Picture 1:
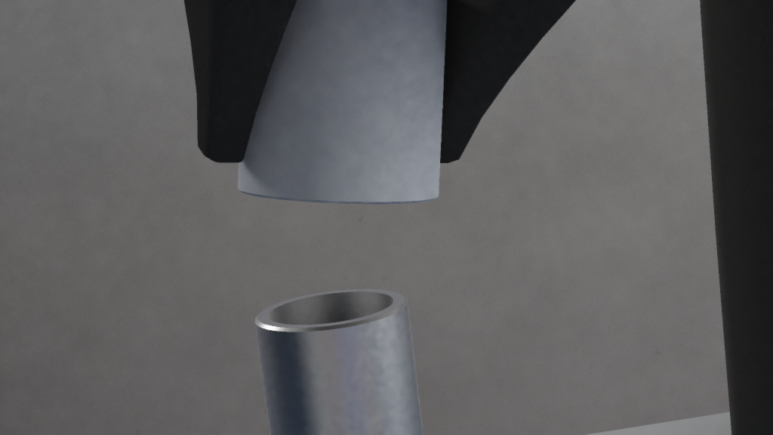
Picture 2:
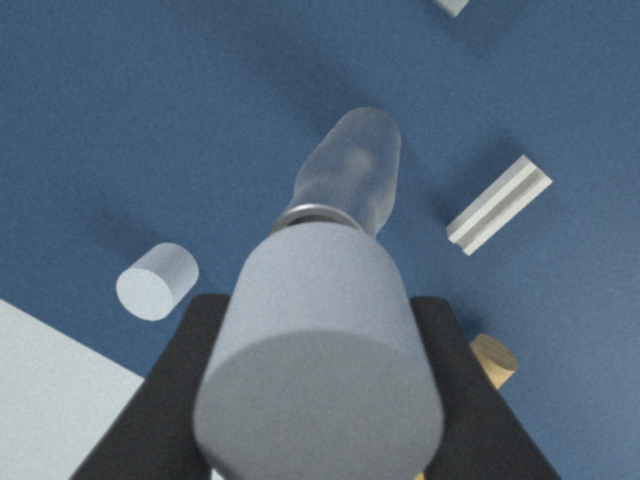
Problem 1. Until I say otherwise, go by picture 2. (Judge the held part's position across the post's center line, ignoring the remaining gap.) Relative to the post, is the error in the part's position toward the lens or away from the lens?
Toward the lens
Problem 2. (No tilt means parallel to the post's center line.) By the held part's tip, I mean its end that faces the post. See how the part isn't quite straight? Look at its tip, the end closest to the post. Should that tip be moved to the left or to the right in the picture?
Right
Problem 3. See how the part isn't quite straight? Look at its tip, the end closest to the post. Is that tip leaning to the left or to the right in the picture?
Left
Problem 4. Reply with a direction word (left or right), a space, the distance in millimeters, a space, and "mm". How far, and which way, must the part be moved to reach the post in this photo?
left 2.9 mm
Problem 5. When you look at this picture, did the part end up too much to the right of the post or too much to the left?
right
